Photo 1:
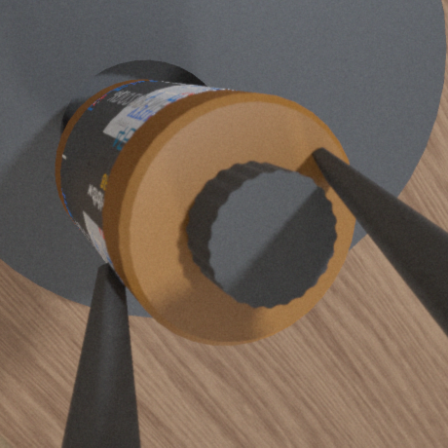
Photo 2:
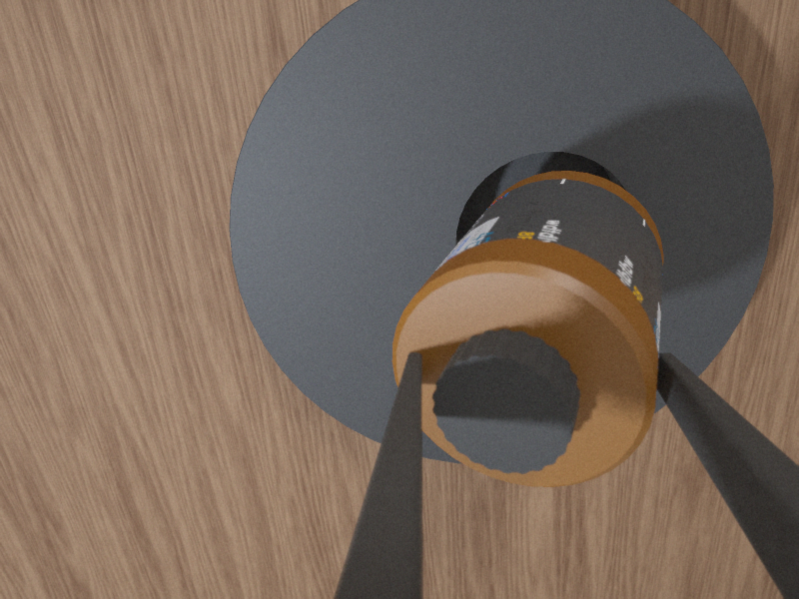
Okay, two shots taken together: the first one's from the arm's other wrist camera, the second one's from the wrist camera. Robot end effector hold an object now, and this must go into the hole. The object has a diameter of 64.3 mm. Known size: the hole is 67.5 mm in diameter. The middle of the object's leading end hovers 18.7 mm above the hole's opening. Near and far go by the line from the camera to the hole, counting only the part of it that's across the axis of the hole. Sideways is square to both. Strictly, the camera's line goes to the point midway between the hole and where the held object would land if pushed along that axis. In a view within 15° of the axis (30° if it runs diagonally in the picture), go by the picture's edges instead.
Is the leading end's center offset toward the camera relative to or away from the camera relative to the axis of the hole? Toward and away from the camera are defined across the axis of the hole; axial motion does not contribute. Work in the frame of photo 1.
Away

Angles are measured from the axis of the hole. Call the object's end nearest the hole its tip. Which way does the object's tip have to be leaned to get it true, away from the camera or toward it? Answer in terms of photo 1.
Toward

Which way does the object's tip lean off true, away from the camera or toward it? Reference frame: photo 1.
Away

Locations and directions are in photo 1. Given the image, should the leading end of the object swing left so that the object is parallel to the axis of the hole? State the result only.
No

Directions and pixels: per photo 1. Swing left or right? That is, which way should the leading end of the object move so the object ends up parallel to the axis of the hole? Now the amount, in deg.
Right, 17°
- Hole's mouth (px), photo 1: [142, 142]
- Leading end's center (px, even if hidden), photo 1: [137, 165]
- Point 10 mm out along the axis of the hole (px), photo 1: [144, 151]
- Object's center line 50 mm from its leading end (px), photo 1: [193, 196]
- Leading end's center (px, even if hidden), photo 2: [564, 259]
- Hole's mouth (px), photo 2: [545, 240]
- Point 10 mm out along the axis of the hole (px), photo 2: [549, 250]
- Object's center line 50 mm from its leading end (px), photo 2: [536, 326]
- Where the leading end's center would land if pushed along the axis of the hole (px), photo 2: [554, 240]
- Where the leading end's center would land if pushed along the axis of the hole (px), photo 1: [134, 147]
